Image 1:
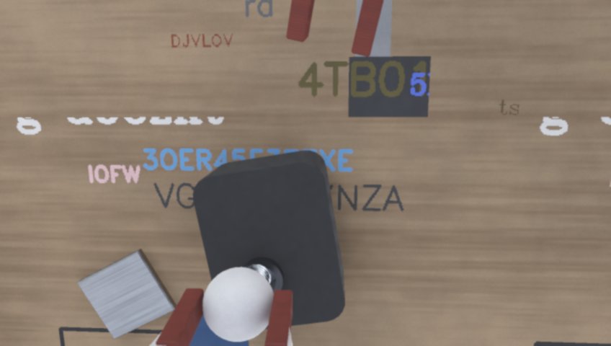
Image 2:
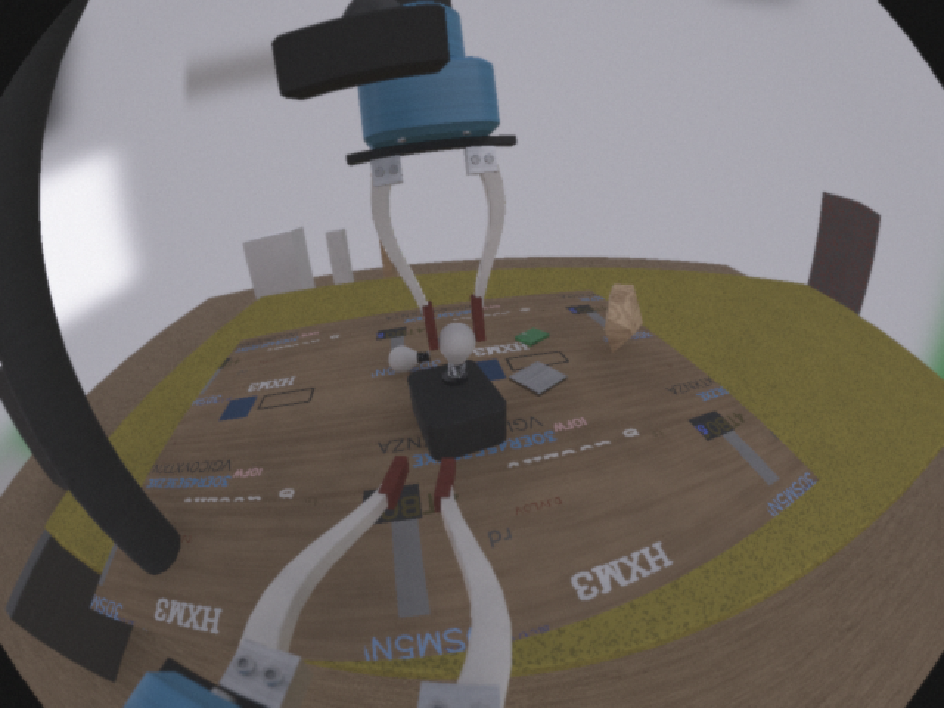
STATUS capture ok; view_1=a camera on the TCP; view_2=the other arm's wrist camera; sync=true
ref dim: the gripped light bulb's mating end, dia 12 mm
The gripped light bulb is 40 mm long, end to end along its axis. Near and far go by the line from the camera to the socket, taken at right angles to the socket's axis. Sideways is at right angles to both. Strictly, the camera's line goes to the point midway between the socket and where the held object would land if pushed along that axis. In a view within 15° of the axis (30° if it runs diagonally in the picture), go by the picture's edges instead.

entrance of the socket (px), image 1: (261, 280)
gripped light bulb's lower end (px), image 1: (257, 277)
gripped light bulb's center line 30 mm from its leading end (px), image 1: (236, 307)
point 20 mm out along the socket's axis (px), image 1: (252, 304)
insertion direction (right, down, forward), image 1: [0.06, -0.20, 0.98]
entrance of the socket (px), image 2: (454, 374)
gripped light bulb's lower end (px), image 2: (456, 373)
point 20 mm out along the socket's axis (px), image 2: (452, 350)
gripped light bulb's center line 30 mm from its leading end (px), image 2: (456, 337)
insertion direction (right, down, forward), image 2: [0.05, 0.85, 0.52]
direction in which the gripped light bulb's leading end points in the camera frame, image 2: [-0.04, 0.81, 0.58]
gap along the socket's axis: 2.4 mm
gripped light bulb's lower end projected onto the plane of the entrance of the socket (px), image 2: (456, 376)
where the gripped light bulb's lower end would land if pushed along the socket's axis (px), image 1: (258, 274)

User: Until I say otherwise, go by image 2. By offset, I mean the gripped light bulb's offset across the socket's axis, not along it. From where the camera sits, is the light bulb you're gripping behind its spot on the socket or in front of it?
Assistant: In front

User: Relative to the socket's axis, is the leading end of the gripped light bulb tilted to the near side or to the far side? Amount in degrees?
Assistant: far side, 5°
